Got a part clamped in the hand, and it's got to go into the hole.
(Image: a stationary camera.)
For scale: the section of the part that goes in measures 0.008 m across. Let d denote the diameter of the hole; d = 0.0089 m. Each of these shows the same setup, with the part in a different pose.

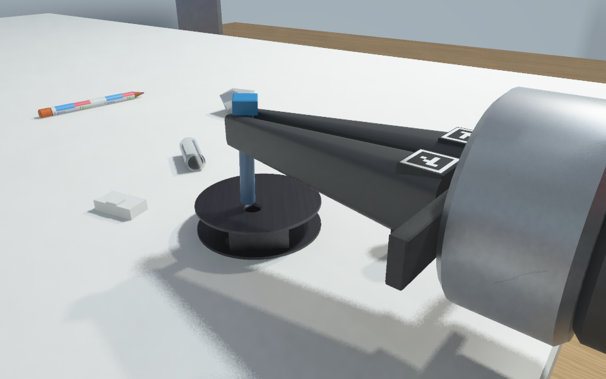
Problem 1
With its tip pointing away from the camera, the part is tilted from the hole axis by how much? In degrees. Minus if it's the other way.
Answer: +3
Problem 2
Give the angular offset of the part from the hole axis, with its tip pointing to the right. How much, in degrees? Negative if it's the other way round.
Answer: -2
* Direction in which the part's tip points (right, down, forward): [-0.03, 0.88, 0.48]

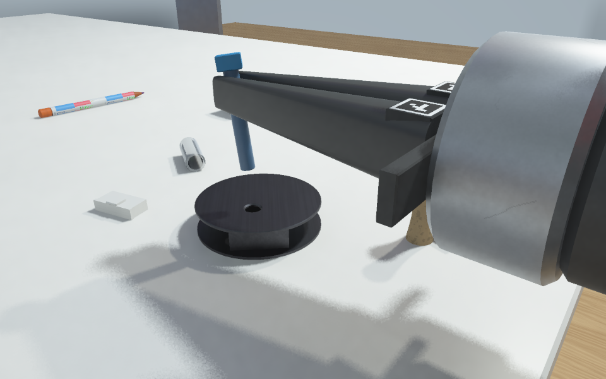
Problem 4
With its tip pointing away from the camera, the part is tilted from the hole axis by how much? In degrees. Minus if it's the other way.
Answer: -8
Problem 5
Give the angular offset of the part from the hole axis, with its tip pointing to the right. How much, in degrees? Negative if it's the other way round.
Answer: +6
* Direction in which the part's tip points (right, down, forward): [0.13, 0.94, 0.33]

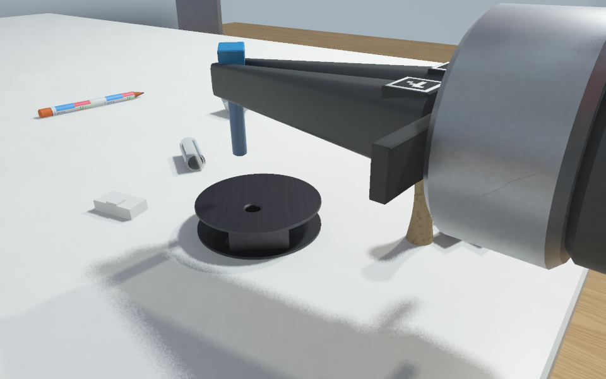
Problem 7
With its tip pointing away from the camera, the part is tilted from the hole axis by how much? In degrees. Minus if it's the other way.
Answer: +9
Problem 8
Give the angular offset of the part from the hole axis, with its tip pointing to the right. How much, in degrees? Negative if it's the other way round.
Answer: +1
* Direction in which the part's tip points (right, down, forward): [0.00, 0.81, 0.58]

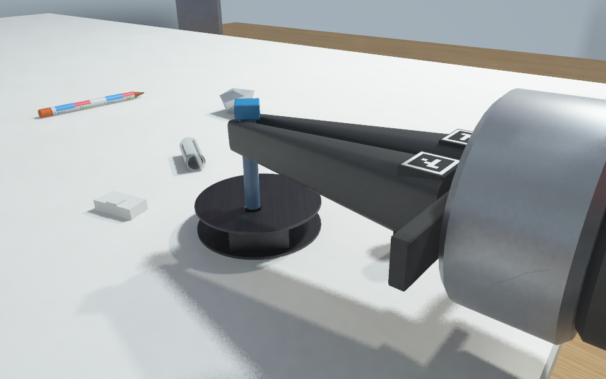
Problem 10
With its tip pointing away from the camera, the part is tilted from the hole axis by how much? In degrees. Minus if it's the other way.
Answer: 0
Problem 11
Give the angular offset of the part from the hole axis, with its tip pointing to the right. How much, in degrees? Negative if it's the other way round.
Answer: 0
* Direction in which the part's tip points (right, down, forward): [0.01, 0.90, 0.44]

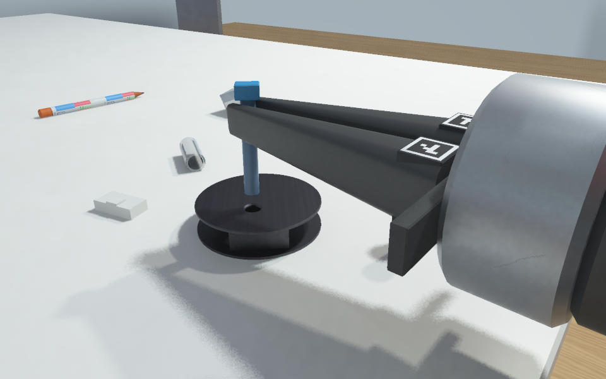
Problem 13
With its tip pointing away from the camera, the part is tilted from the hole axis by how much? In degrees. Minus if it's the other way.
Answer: -4
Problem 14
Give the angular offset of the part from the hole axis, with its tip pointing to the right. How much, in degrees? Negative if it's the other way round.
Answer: -1
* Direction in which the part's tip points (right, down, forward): [0.00, 0.93, 0.37]

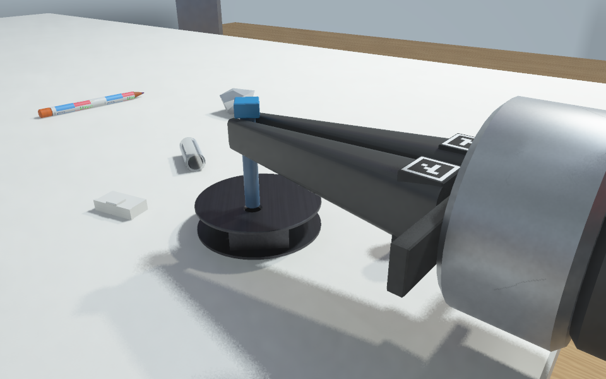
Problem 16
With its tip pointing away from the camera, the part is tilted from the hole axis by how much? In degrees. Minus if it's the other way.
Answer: 0
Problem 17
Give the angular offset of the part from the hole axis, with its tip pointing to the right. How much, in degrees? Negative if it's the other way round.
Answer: 0
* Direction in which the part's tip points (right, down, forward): [0.01, 0.90, 0.44]

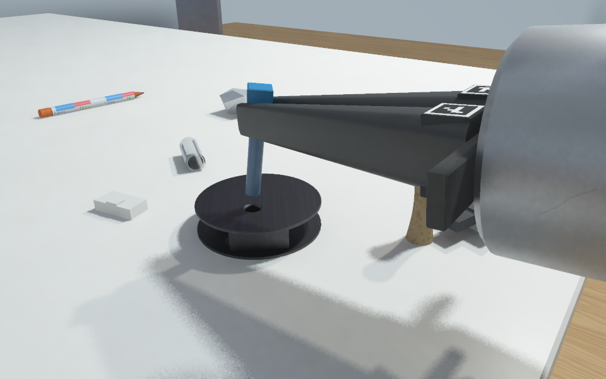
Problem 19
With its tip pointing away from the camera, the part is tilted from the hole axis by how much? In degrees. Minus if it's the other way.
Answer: +1
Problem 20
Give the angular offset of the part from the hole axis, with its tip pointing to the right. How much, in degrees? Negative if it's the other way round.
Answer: -7
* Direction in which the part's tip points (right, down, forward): [-0.11, 0.89, 0.44]

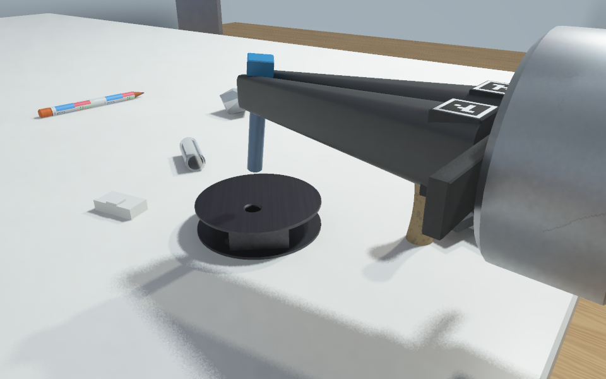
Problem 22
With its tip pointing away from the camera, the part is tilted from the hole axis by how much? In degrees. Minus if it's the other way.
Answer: +5
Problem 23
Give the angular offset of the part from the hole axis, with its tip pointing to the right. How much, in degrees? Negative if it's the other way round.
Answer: -5
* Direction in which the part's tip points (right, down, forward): [-0.10, 0.85, 0.51]
